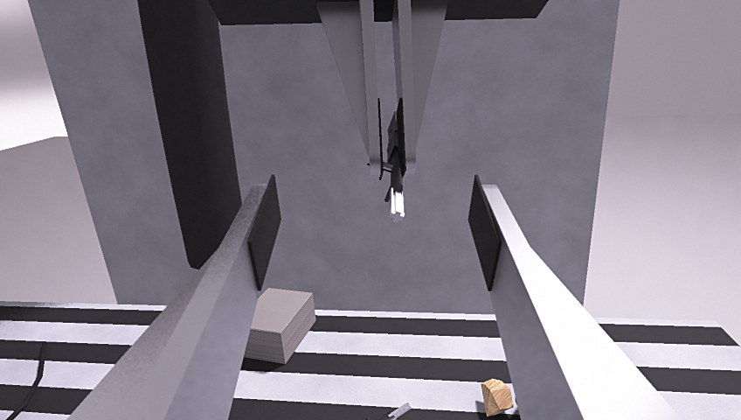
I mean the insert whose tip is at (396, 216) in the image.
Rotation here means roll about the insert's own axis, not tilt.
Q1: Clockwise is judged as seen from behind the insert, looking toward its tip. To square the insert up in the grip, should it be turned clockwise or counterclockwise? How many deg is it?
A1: 20° clockwise
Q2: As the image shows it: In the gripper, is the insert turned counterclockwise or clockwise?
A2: clockwise
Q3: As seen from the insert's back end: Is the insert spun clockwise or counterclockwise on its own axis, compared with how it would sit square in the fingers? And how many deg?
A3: 20° counterclockwise
